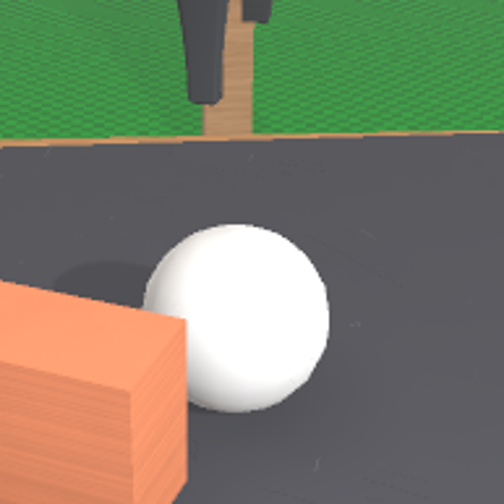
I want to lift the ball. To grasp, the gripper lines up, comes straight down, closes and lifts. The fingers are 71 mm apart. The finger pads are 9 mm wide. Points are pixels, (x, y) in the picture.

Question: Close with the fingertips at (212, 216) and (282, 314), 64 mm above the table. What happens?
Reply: It slips out as the fingers close.
